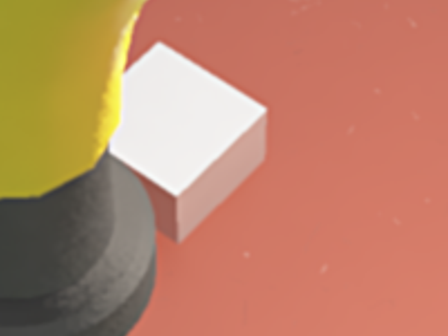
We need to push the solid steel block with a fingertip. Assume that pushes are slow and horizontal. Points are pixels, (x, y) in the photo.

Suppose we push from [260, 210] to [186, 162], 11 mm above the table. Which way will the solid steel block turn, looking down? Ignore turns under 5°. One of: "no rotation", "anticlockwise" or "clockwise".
no rotation
